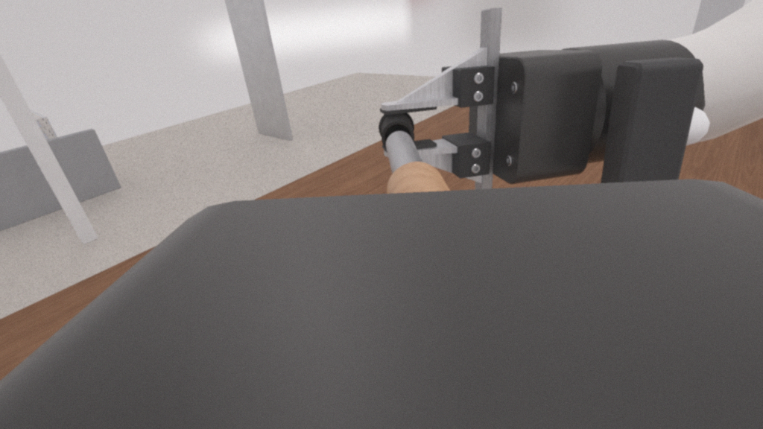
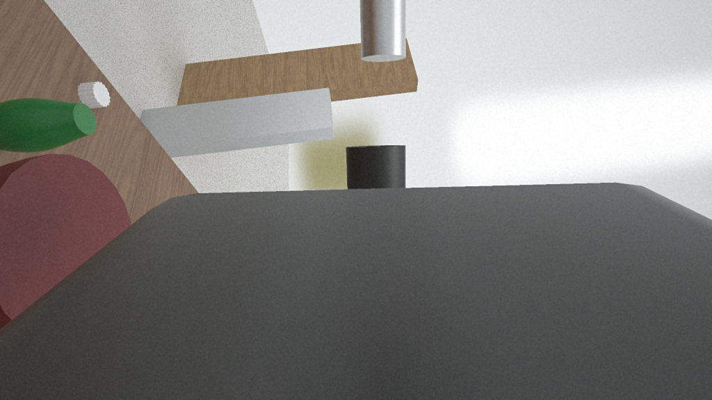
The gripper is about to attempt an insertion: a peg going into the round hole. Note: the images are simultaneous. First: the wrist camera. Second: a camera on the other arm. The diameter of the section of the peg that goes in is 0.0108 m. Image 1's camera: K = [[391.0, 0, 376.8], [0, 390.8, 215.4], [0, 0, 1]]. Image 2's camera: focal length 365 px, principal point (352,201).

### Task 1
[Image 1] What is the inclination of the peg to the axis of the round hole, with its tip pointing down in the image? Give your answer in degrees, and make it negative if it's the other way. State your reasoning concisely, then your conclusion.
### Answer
Tip at (399,144)
50 mm back along its center line: (414,187)
If it were straight, that would be at (406,187)
The difference has a component of 0.4 px up in the image
At about 3.29 px/mm, that's 0.4 / 3.29 = 0.1 mm
Its tail end leans asin(0.1 / 50) = 0° that way
So: 0
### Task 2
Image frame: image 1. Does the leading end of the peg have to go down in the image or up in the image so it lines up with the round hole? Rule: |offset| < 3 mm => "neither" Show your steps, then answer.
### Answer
Tip at (399,144), round hole at (397,137)
Gap along the axis ≈ 21.0 mm
Pushed straight in, it lands at (397,132)
Its miss has a component of 4.9 px up in the image
Scale that way ≈ 2.2 px/mm
Offset = 4.9 / 2.2 = 2.2 mm
So: neither
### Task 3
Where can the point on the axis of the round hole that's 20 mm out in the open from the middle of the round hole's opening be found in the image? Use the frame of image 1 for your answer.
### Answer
(399,149)
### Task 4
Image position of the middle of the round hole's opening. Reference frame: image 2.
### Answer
(375,146)
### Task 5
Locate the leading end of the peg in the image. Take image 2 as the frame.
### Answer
(383,58)
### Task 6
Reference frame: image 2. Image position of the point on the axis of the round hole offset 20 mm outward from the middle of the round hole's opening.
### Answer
(374,63)
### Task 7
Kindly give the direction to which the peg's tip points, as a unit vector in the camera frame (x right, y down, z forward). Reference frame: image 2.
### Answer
[0.03, 0.98, 0.22]
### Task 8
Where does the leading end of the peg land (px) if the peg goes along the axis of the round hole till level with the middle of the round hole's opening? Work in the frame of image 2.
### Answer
(384,145)
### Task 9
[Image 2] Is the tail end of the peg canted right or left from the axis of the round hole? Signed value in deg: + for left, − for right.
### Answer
0
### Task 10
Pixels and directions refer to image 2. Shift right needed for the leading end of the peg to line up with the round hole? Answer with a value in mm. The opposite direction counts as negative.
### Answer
-2.2
